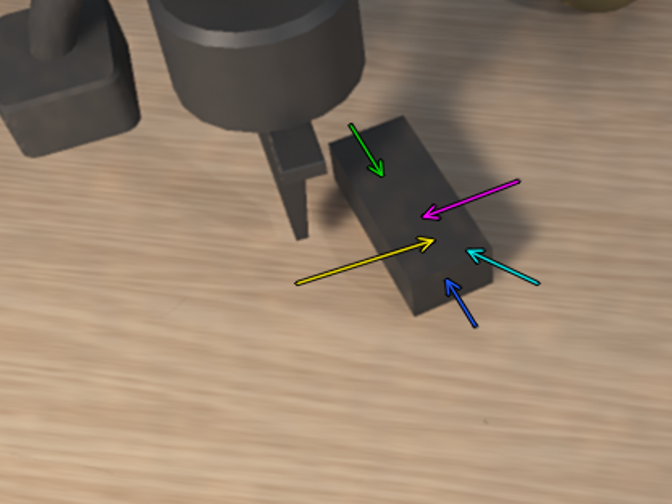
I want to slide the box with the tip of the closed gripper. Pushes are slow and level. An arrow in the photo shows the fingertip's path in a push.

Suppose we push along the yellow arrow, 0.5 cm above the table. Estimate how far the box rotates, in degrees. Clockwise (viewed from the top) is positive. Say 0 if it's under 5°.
-25
